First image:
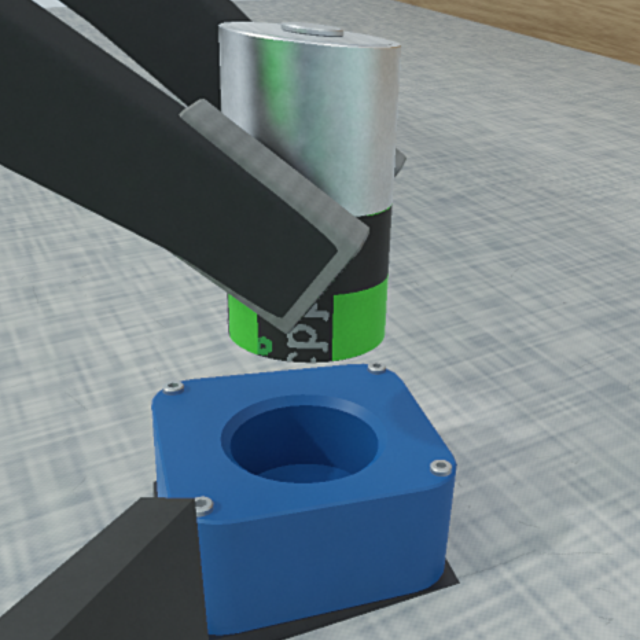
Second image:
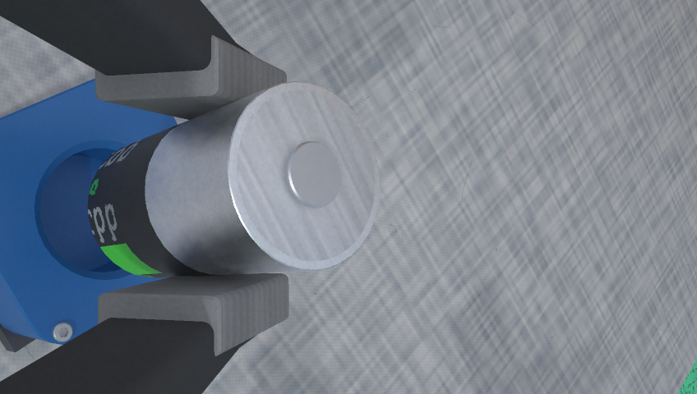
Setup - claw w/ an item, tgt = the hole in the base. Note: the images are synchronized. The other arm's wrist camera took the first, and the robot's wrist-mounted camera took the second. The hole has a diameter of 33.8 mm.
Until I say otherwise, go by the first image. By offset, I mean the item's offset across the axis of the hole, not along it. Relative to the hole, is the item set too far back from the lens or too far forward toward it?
Too far forward toward the lens, 1.3 mm.

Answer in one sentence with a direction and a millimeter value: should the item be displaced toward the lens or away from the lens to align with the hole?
It should be displaced 1.3 mm away from the lens.

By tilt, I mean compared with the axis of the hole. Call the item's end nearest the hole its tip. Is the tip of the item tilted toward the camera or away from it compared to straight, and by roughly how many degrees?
Toward the camera, 3°

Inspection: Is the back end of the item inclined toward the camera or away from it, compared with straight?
The back end is inclined 3° away from the camera.
